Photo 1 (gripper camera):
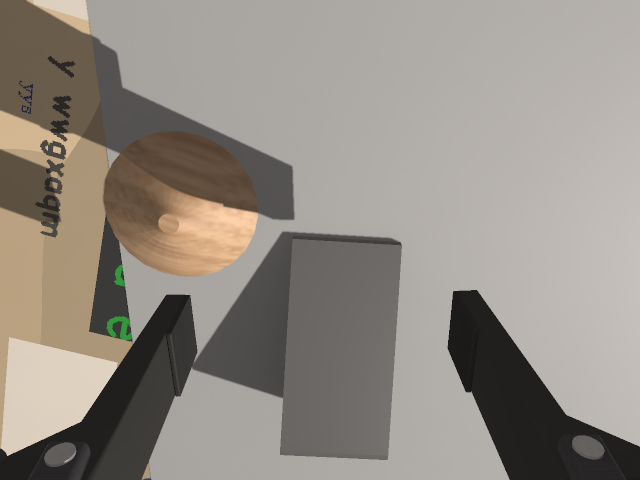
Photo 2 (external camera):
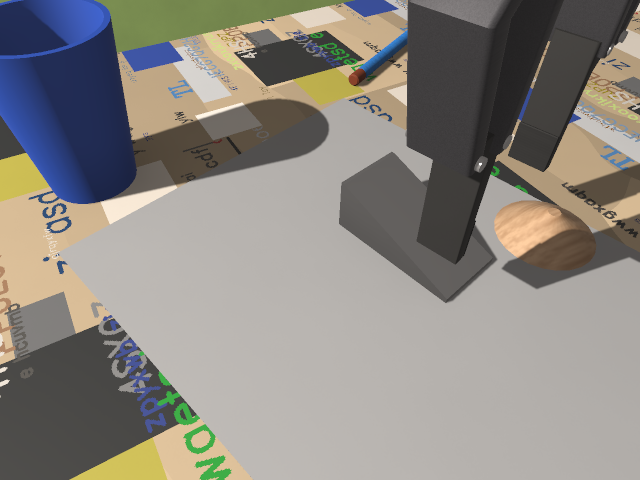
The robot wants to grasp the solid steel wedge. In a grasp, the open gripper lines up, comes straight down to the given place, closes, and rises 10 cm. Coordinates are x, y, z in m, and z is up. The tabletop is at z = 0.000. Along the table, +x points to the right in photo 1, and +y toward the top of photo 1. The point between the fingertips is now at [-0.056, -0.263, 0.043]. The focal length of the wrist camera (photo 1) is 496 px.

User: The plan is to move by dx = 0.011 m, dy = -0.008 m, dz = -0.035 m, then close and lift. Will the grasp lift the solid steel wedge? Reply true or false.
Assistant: true

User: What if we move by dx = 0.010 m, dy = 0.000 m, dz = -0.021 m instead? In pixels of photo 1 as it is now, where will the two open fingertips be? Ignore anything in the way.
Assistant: [241, 288] and [466, 285]

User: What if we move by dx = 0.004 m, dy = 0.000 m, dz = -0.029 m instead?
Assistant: [227, 276] and [441, 273]
